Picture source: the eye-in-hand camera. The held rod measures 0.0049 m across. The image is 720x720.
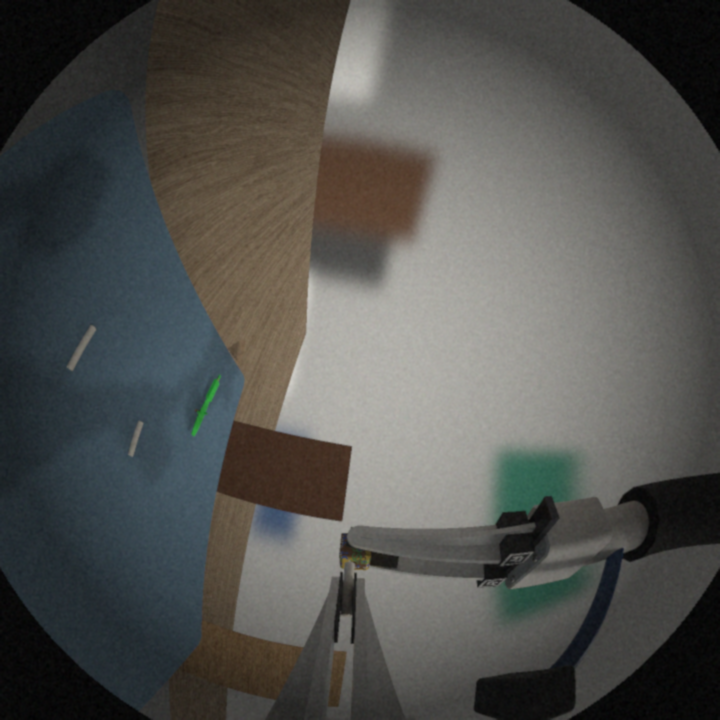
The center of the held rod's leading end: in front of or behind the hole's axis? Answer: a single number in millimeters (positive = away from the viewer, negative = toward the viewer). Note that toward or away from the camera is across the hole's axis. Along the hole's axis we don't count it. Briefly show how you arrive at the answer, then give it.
Tip at (349, 563), hole at (352, 562)
Gap along the axis ≈ 11.0 mm
Pushed straight in, it lands at (350, 544)
Its miss has a component of 17.8 px toward the viewer
Scale that way ≈ 0.66 px/mm
Offset = 17.8 / 0.66 = 27.0 mm
Answer: -27.0
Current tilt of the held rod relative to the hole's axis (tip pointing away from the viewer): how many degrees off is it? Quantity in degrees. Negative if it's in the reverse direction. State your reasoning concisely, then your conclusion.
If it were straight, the held rod would be seen about 68° from end-on
It's seen about 66° from end-on
Its rear end leans 68 - 66 = 2° toward the viewer, so its tip points away from the viewer
Answer: 2
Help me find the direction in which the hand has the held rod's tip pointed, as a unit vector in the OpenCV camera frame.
[0.03, -0.35, 0.94]
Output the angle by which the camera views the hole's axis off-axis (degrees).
68
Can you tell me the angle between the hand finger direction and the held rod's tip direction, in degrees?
22
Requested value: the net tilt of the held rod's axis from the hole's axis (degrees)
3
